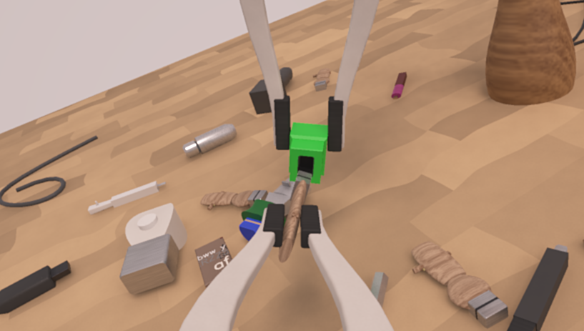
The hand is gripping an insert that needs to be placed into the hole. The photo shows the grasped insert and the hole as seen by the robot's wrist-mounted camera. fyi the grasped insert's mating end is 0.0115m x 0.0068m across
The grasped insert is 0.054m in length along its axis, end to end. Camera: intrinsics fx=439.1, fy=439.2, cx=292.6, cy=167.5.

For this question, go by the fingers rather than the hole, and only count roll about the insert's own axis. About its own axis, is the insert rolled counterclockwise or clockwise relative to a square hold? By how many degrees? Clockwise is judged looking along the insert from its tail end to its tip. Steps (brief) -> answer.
Across its tip, its midline runs from (295, 179) to (308, 183)
Square in the fingers, that would run from (295, 181) to (309, 182)
So it's rolled about 13° clockwise
Final answer: clockwise, 13°
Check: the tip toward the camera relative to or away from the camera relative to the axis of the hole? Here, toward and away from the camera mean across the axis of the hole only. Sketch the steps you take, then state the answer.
Tip at (302, 181), hole at (305, 166)
Gap along the axis ≈ 10.0 mm
Pushed straight in, it lands at (304, 169)
Its miss has a component of 3.4 px away from the camera
Scale that way ≈ 1.64 px/mm
Offset = 3.4 / 1.64 = 2.1 mm
Final answer: away
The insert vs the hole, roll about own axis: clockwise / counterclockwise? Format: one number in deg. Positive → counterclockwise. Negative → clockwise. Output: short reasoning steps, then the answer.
Across its tip, its midline runs from (295, 179) to (308, 183)
Matched to the hole, that would run from (295, 181) to (309, 182)
So it's rolled about 12° clockwise
Final answer: -12
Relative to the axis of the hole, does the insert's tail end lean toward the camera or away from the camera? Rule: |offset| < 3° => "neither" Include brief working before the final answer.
If it were straight, the insert would be seen about 37° from end-on
It's seen about 29° from end-on
Its tail end leans 37 - 29 = 8° toward the camera, so its tip points away from the camera
Final answer: toward
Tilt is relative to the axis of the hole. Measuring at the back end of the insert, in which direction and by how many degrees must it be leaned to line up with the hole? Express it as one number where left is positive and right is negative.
-2°
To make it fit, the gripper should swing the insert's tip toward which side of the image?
Left
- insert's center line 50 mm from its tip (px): (286, 244)
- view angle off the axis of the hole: 35°
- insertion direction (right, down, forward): [0.12, -0.57, 0.81]
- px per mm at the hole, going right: 2.0
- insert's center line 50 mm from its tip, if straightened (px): (289, 258)
